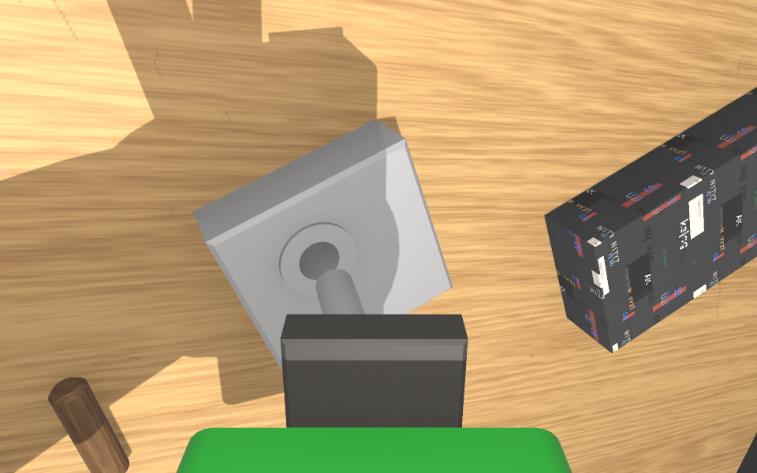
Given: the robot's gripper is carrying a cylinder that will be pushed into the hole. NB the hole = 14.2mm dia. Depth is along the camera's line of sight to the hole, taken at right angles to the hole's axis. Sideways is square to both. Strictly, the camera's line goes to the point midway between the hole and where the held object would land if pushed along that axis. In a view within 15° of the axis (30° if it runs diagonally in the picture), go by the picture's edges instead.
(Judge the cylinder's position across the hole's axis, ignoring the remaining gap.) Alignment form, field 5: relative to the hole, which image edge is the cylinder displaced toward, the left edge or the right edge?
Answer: Left edge
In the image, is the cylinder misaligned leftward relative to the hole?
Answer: Yes
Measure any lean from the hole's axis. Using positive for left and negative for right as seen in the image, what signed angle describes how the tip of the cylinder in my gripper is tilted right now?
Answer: -11°
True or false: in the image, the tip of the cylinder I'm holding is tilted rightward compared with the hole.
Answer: True
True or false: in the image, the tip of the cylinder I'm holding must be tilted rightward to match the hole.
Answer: False
